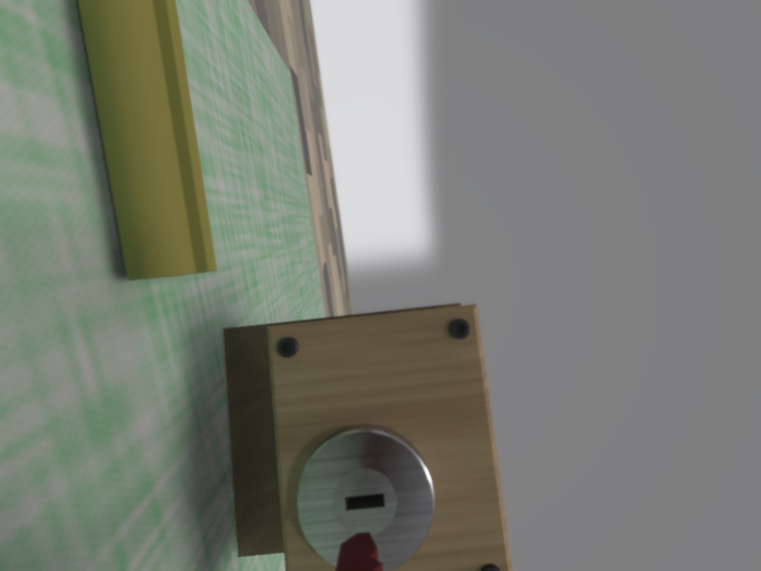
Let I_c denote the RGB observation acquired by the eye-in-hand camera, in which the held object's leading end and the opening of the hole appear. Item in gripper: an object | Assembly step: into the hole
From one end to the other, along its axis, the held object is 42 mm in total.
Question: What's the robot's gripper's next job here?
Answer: Move the object 0.7 mm left and 3.3 mm to the near side. Then slide it straight in.

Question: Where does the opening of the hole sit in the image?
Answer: (364, 501)

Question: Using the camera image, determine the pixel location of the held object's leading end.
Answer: (363, 538)

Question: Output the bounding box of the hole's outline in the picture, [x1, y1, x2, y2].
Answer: [344, 493, 385, 510]

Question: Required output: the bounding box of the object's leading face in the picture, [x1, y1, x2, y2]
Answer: [357, 531, 370, 545]

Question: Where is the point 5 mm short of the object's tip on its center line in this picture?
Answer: (361, 556)

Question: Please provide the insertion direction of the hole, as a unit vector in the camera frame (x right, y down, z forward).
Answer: [0.03, 0.09, 1.00]

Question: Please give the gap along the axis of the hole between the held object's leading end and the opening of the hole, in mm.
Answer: 6.9 mm

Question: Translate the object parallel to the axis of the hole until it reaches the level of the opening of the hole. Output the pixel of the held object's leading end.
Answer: (366, 517)
